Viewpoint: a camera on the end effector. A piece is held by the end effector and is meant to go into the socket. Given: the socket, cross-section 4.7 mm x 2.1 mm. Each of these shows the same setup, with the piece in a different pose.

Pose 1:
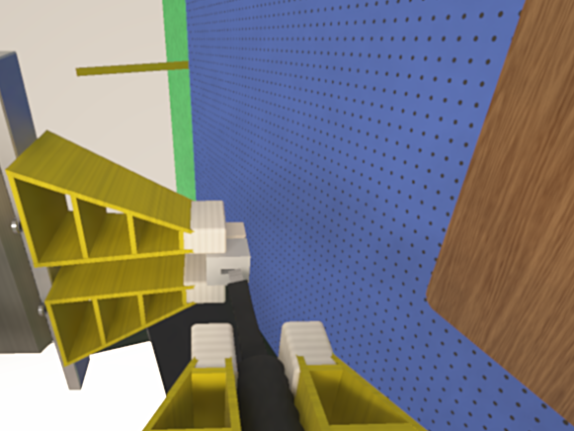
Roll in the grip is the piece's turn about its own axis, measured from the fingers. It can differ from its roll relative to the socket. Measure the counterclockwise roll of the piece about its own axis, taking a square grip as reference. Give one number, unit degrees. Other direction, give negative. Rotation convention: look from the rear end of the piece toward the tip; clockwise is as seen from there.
11
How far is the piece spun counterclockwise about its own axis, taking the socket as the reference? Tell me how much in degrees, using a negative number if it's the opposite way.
11
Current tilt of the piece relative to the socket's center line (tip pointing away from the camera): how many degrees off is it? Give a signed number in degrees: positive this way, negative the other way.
5
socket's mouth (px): (228, 271)
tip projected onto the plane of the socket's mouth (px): (234, 270)
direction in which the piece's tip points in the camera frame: [-0.05, -0.47, 0.88]

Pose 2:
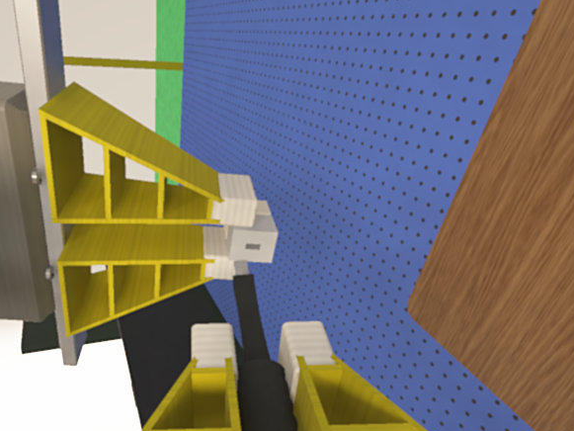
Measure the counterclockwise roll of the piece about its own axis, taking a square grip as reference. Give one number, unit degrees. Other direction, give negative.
4
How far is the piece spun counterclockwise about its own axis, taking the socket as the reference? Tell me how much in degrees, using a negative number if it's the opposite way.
10
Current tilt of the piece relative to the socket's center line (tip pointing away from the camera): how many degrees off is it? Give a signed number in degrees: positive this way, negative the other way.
0
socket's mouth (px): (252, 246)
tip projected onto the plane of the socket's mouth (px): (239, 261)
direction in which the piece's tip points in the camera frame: [-0.02, -0.55, 0.84]

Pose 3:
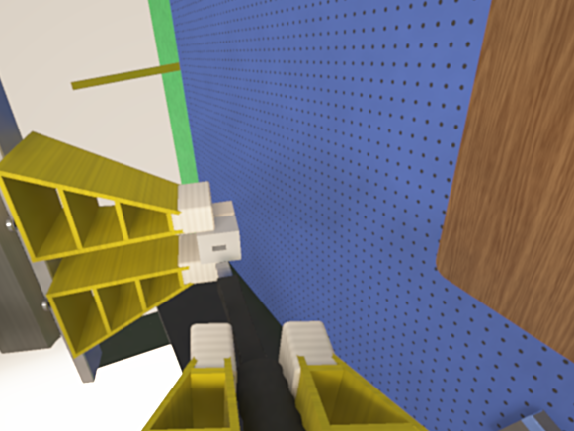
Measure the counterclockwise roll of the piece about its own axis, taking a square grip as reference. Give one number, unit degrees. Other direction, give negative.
4
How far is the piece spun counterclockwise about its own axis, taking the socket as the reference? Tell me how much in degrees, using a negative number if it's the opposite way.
-2
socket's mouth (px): (219, 248)
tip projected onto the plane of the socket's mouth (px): (219, 251)
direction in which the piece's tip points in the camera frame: [-0.14, -0.53, 0.84]

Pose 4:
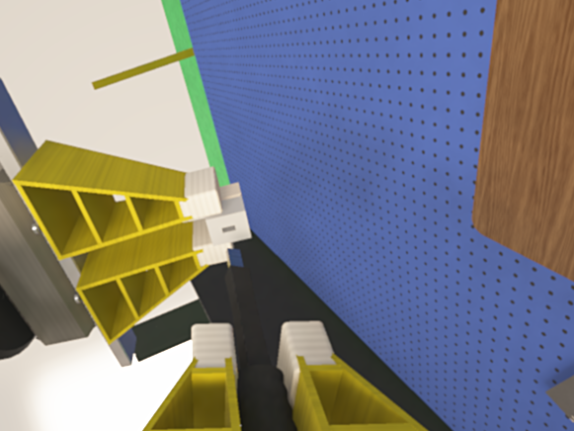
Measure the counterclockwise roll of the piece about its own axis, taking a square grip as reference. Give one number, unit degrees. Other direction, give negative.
-16
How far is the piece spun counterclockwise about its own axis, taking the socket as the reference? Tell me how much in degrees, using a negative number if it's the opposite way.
-30
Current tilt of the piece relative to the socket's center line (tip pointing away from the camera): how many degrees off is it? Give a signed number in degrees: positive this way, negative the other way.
-6
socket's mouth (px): (228, 229)
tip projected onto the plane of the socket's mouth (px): (228, 223)
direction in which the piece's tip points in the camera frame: [-0.07, -0.65, 0.76]

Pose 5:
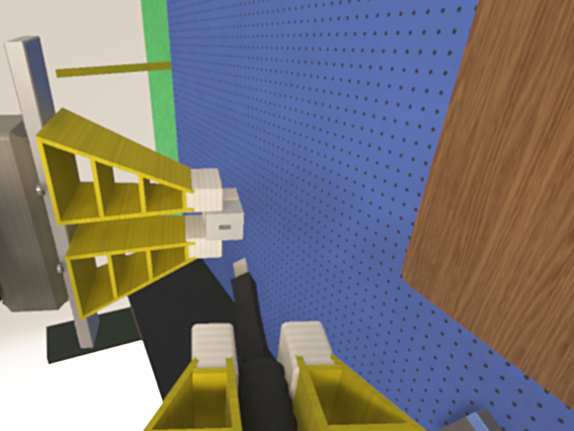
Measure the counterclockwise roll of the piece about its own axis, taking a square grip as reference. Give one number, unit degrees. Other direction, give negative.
29
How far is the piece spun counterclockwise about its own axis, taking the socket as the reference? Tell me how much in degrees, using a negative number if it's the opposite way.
29
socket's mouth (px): (224, 227)
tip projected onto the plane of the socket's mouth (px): (230, 222)
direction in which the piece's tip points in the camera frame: [-0.02, -0.55, 0.84]

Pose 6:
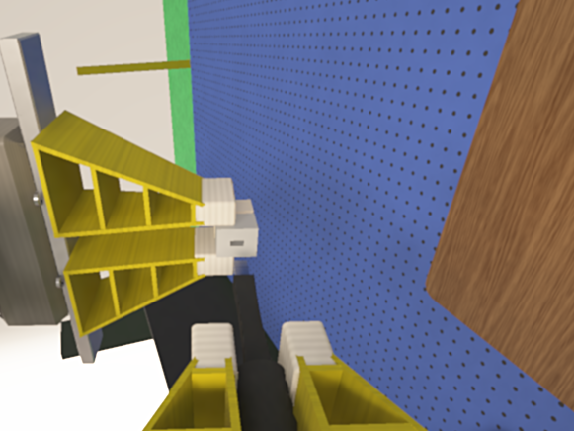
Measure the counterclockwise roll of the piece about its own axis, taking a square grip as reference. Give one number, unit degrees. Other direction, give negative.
0
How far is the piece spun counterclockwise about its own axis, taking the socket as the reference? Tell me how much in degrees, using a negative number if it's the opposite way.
0
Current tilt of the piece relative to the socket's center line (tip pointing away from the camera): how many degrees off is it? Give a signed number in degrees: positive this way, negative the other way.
0
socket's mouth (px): (236, 243)
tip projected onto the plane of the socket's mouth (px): (236, 243)
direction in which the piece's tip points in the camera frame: [-0.02, -0.55, 0.84]

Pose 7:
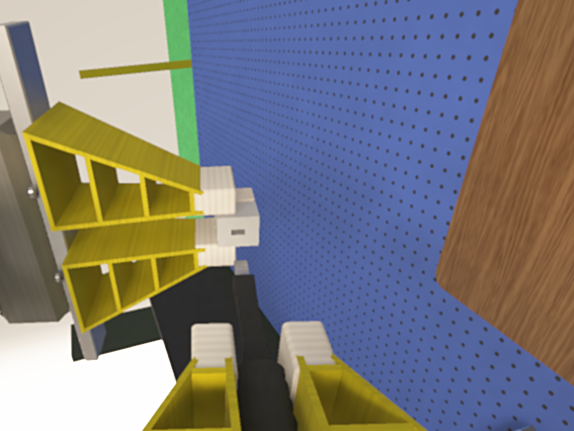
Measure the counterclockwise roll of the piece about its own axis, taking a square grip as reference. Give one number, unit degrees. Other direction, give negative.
0
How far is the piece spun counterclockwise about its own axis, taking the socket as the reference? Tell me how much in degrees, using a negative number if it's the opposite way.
-2
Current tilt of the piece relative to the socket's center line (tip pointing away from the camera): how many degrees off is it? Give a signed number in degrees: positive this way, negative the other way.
0
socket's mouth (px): (238, 232)
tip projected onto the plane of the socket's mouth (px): (237, 245)
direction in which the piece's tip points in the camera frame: [-0.02, -0.55, 0.84]

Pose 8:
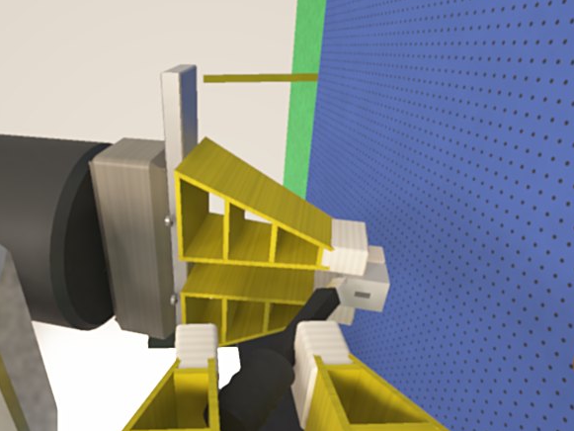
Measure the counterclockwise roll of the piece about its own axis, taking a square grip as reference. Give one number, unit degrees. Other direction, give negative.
25
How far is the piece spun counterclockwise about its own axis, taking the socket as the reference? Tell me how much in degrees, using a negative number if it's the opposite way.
27
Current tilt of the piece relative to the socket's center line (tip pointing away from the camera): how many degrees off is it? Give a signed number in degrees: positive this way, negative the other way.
7
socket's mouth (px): (362, 294)
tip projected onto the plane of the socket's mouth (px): (340, 273)
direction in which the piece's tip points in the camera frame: [0.59, -0.40, 0.70]
